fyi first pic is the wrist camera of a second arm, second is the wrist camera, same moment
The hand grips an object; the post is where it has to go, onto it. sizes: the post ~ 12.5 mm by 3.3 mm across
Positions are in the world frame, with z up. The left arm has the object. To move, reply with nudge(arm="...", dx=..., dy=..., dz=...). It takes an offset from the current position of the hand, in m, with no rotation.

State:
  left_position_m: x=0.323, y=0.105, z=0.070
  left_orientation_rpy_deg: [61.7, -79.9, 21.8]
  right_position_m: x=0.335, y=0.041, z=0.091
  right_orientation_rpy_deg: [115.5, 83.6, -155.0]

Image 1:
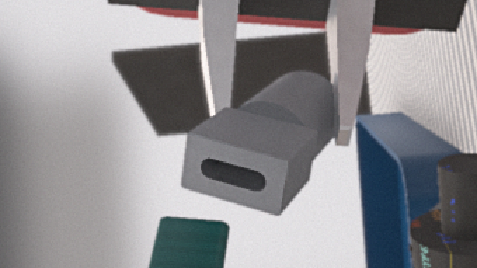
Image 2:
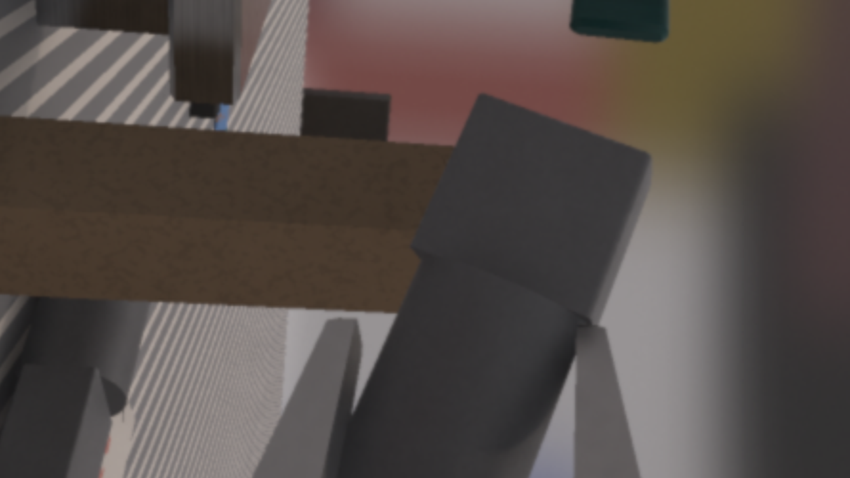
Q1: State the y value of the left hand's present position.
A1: 0.105
